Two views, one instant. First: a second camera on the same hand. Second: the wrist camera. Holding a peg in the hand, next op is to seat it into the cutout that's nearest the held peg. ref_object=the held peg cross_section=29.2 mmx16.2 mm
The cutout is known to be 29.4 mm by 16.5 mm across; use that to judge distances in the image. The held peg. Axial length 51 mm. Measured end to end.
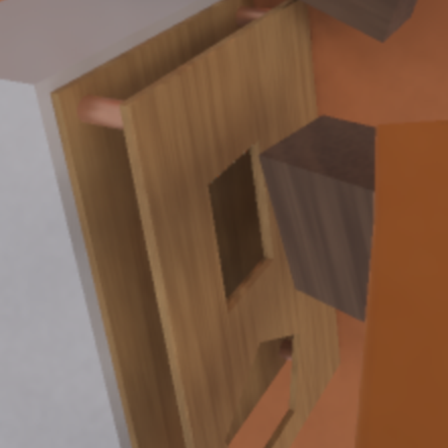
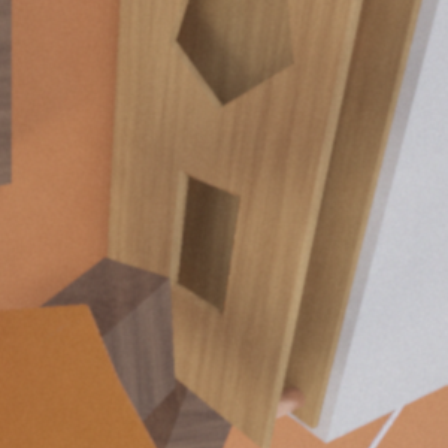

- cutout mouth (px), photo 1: (243, 225)
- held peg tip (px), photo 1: (308, 201)
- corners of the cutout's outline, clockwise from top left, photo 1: (211, 186), (257, 145), (271, 258), (230, 306)
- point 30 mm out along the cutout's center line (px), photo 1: (372, 255)
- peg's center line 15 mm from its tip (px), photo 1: (364, 221)
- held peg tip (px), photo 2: (140, 322)
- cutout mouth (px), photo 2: (200, 245)
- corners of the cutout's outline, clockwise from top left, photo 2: (182, 174), (236, 198), (219, 316), (171, 284)
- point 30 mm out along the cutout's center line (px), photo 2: (91, 277)
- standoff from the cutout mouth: 19.1 mm
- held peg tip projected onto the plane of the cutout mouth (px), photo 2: (206, 299)
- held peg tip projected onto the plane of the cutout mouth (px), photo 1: (225, 183)

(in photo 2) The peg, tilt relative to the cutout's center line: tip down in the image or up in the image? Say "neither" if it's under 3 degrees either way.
up

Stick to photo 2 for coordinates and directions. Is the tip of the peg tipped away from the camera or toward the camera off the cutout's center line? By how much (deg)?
away, 10 degrees

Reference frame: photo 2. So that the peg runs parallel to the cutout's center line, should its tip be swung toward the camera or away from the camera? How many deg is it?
toward, 10 degrees

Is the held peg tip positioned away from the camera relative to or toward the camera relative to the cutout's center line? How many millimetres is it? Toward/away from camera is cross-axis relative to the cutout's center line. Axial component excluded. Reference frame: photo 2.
away, 4.8 mm

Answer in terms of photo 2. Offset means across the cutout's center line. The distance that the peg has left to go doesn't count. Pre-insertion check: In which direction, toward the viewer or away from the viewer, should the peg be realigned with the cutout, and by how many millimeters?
Toward the viewer, 4.8 mm

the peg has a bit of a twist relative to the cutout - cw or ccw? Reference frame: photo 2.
ccw
